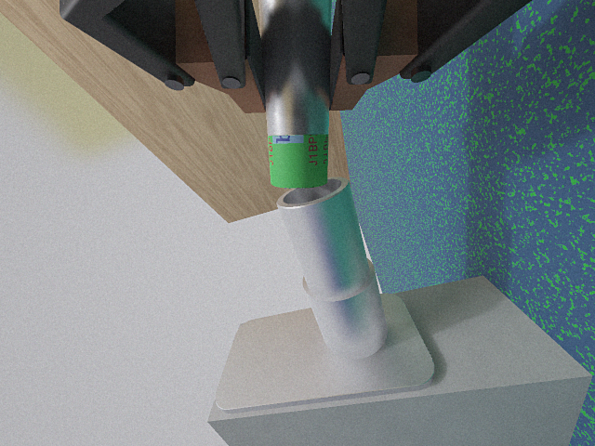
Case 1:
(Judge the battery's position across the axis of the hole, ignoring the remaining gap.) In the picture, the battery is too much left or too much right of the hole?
Too much left
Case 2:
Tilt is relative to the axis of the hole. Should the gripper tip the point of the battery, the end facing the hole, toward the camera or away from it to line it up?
Away from it
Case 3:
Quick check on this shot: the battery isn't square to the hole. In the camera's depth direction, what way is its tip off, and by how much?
Toward the camera, 3°
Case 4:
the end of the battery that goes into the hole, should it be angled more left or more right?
right
